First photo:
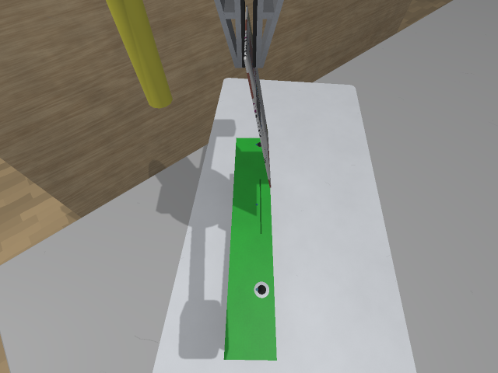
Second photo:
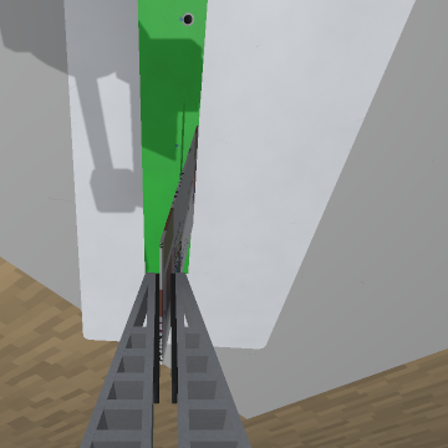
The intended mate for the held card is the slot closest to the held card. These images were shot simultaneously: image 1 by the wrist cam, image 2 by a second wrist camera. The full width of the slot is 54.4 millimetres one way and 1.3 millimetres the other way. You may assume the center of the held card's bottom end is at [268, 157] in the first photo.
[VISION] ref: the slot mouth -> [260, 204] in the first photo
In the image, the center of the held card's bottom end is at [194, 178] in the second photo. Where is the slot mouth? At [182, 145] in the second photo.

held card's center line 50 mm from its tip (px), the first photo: [258, 98]
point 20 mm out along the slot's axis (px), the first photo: [261, 193]
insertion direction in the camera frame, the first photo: [0.00, 0.53, 0.85]
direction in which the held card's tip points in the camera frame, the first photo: [0.18, 0.58, 0.80]
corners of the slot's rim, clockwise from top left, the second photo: [183, 104], [185, 104], [181, 181], [179, 181]
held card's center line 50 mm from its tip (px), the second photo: [179, 240]
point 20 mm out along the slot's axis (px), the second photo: [183, 162]
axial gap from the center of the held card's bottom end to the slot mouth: 5.27 cm
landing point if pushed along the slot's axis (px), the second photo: [189, 129]
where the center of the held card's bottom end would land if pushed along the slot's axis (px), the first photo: [264, 194]
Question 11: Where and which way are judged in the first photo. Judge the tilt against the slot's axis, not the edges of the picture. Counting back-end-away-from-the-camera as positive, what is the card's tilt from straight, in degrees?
2.5 degrees
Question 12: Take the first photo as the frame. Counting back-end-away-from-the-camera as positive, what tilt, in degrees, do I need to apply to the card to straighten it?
-2.5 degrees
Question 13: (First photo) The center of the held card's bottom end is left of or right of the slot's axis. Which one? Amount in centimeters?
right, 0.28 cm
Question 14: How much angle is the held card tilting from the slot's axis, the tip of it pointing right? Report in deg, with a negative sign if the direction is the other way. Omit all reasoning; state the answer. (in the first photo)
10.9
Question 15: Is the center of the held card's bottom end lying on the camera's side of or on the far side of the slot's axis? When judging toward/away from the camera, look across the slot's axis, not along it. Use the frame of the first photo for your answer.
far side
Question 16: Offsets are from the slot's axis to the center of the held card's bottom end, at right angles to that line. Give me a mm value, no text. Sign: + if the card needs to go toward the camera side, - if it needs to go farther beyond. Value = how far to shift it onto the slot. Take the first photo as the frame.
10.9
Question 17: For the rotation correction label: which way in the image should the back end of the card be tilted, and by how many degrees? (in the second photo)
Right, 10.0°
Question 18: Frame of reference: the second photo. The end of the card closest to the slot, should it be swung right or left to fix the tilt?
It should be swung left.
